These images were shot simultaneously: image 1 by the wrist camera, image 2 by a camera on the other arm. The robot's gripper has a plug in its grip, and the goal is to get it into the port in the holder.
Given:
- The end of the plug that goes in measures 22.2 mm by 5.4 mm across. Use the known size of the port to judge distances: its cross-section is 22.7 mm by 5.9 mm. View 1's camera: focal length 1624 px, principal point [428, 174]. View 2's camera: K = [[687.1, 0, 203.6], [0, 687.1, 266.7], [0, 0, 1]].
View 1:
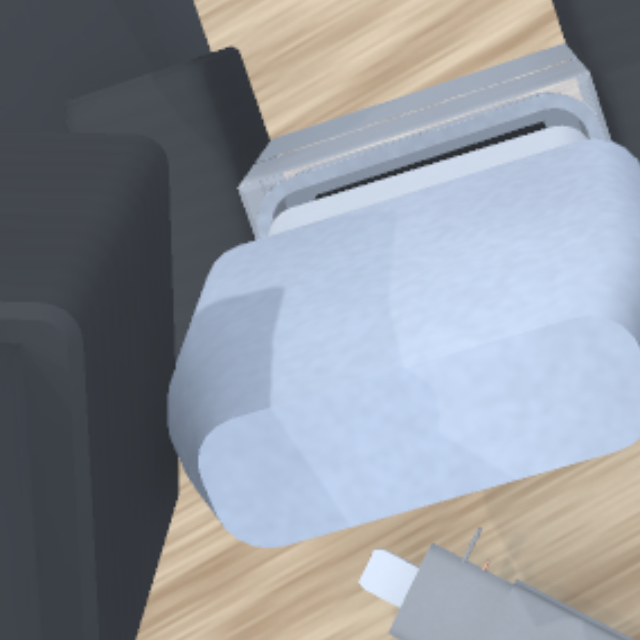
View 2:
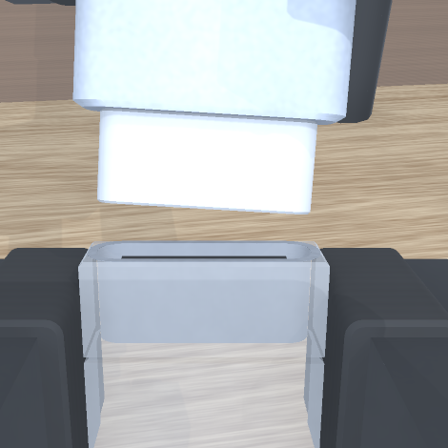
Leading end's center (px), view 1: [432, 203]
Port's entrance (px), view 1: [432, 190]
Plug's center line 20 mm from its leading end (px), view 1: [428, 332]
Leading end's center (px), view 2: [203, 207]
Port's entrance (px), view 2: [204, 251]
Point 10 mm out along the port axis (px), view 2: [204, 157]
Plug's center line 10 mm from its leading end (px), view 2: [209, 110]
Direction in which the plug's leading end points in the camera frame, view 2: [-0.06, 0.99, 0.15]
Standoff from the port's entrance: 4.8 mm
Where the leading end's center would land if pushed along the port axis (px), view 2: [203, 251]
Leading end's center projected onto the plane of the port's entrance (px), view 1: [432, 190]

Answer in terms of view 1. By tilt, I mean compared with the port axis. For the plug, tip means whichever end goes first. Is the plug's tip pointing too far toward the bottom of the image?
No

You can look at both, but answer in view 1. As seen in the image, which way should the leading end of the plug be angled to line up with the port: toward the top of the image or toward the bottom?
bottom

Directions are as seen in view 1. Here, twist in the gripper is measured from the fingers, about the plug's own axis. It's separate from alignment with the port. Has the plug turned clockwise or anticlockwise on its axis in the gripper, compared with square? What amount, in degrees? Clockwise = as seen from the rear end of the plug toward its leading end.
Anticlockwise, 20°

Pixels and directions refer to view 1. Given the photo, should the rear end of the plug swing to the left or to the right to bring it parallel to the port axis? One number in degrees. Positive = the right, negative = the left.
0
